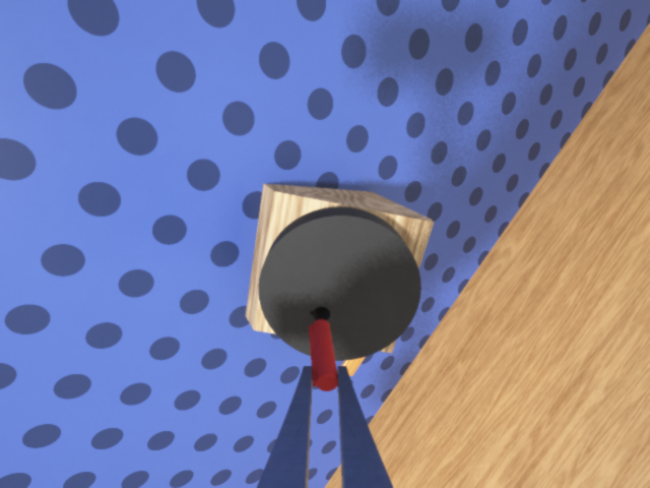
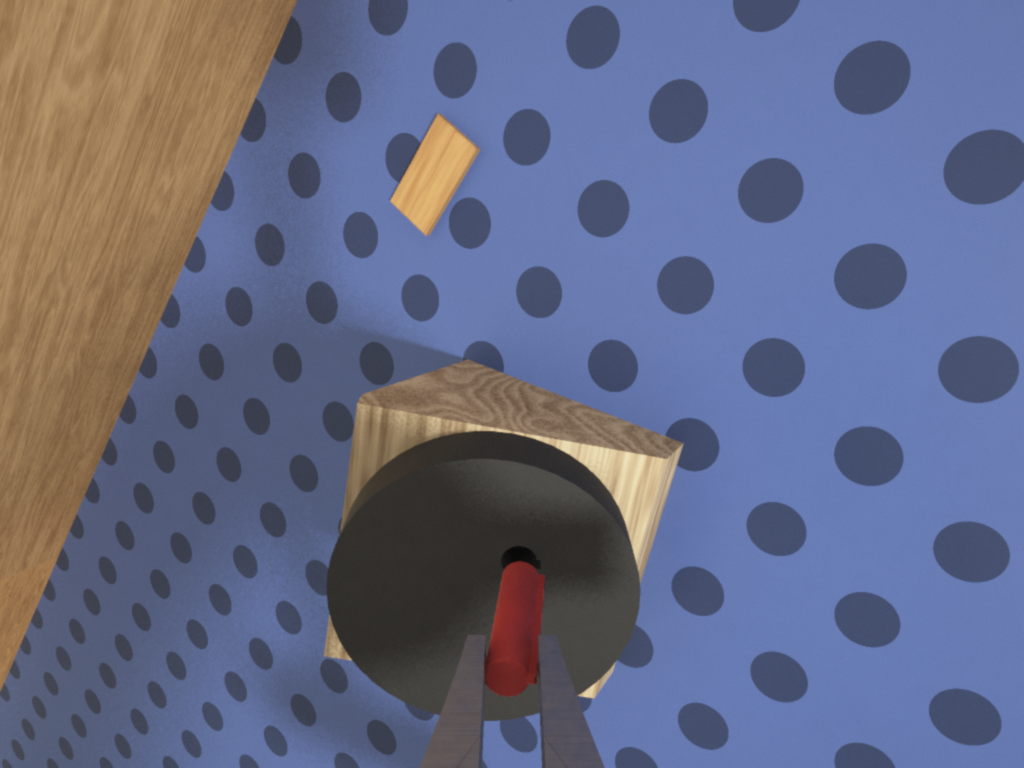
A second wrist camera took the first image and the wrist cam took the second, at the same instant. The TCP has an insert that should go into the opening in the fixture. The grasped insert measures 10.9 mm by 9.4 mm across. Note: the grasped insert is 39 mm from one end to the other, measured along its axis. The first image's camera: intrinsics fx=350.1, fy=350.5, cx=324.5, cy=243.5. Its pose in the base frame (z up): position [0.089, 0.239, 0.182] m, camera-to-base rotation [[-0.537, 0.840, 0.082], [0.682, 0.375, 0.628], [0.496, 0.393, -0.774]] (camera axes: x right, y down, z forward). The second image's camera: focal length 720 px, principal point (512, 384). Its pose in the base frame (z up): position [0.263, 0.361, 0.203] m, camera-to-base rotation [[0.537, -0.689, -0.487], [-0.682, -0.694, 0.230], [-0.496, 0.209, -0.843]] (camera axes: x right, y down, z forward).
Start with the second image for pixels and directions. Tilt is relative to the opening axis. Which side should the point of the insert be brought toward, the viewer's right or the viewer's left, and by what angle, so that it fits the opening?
The viewer's left, 5°
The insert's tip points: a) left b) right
b
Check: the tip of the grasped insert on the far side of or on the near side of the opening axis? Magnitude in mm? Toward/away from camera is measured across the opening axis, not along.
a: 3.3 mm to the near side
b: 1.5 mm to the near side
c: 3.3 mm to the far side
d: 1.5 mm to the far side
b
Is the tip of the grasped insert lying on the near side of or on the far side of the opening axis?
near side
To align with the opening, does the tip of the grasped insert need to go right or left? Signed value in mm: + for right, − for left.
-0.4
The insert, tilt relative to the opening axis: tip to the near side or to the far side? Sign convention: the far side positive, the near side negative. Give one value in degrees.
4
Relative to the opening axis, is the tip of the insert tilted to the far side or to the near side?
far side
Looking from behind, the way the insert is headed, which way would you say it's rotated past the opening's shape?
Counterclockwise.
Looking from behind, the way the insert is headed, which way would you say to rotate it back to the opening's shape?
Clockwise.
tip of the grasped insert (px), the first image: (320, 326)
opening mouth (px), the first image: (321, 314)
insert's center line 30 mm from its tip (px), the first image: (325, 368)
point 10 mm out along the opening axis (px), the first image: (321, 324)
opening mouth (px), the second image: (518, 561)
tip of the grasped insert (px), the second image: (520, 576)
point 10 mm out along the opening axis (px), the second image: (519, 584)
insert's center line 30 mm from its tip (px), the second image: (510, 652)
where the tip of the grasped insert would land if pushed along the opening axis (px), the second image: (520, 556)
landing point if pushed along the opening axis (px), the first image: (320, 316)
